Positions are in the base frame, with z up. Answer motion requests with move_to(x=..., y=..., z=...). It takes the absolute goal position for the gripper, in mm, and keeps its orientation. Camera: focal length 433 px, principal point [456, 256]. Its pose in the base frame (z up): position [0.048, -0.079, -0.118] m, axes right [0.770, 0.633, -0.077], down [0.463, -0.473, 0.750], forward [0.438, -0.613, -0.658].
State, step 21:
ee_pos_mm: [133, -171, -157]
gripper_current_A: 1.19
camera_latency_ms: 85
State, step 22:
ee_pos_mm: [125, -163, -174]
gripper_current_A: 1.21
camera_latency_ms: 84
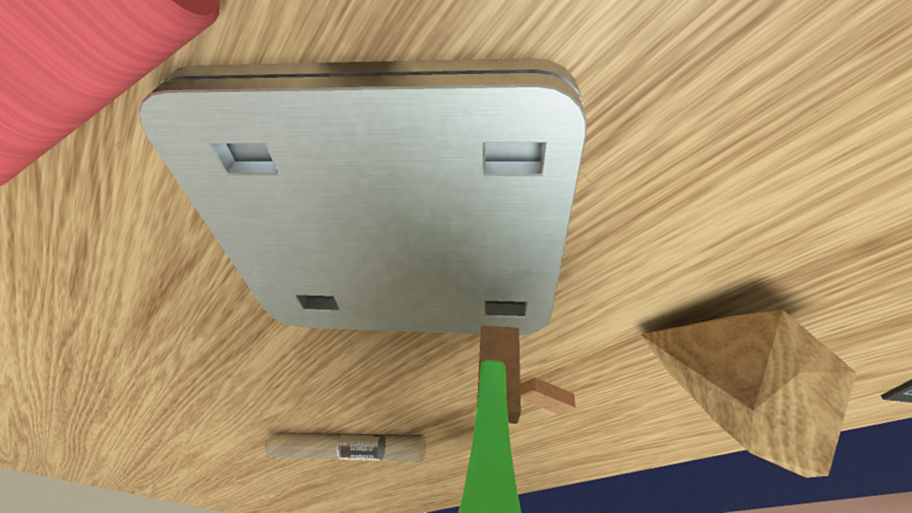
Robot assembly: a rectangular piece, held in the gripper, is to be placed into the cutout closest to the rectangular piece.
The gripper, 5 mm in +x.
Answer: move_to(x=130, y=-163, z=-174)
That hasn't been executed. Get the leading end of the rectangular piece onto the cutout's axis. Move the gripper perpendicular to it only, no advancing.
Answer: move_to(x=128, y=-163, z=-174)
